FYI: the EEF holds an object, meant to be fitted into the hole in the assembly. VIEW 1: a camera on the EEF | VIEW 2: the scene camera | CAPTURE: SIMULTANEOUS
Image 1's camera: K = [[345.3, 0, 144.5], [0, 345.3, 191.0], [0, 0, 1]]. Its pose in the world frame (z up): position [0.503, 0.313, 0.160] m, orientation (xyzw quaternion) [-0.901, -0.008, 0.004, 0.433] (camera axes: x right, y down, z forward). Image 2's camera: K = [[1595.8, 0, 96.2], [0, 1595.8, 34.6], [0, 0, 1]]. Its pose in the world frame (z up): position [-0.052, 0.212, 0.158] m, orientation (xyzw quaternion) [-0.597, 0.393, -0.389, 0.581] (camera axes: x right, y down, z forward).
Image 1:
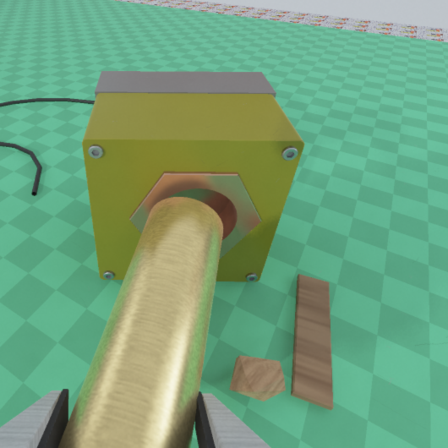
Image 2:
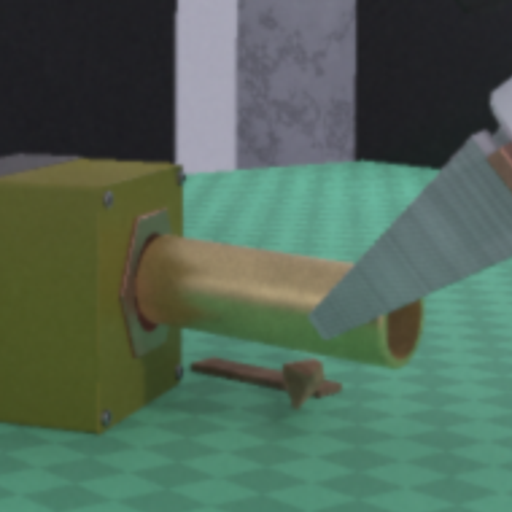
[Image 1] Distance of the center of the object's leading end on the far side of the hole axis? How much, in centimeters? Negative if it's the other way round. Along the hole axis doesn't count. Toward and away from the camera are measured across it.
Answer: -0.3
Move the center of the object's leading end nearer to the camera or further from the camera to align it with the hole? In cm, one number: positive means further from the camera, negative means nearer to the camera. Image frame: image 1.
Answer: 0.3
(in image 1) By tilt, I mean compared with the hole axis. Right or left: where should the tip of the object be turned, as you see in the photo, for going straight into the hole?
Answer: left
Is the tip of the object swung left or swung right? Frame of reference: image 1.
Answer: It's swung right.
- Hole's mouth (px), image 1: [195, 220]
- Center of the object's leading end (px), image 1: [185, 225]
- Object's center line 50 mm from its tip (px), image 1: [157, 327]
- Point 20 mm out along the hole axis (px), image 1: [199, 253]
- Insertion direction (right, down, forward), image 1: [0.02, -0.62, 0.78]
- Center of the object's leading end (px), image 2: [162, 278]
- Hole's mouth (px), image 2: [152, 282]
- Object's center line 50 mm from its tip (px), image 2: [274, 298]
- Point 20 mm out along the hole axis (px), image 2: [201, 286]
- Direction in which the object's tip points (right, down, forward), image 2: [-0.79, -0.05, 0.61]
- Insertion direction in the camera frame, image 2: [-0.92, -0.02, 0.39]
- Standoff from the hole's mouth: 0.6 cm
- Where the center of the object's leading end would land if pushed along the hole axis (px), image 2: [147, 277]
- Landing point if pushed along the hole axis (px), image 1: [184, 216]
